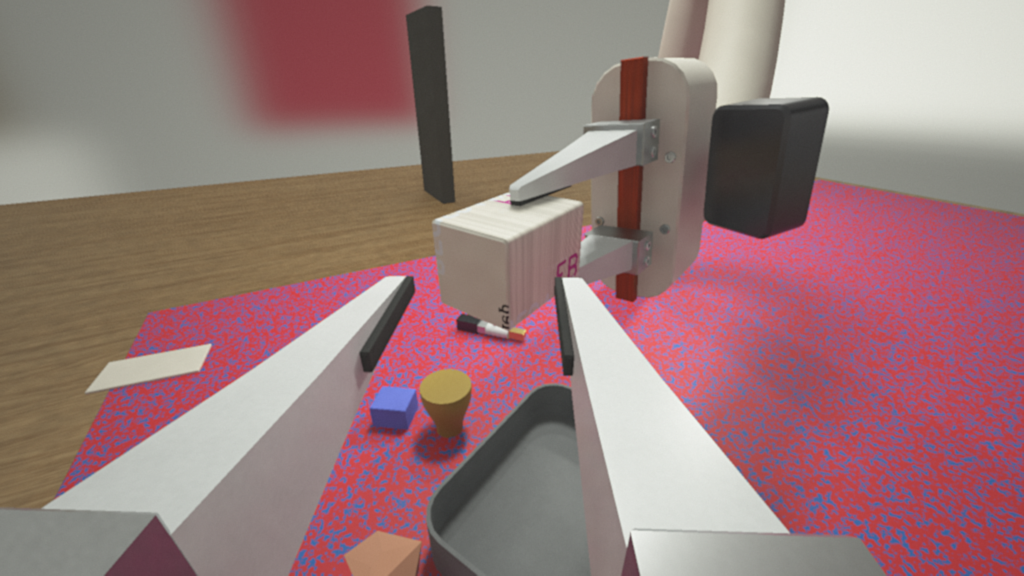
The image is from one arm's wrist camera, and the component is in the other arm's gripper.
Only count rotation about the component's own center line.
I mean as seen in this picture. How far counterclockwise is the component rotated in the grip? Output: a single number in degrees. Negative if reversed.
-5

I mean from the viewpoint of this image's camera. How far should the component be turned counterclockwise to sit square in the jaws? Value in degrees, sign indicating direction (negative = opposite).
5

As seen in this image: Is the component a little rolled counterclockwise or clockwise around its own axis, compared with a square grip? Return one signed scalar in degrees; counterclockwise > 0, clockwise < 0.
-5
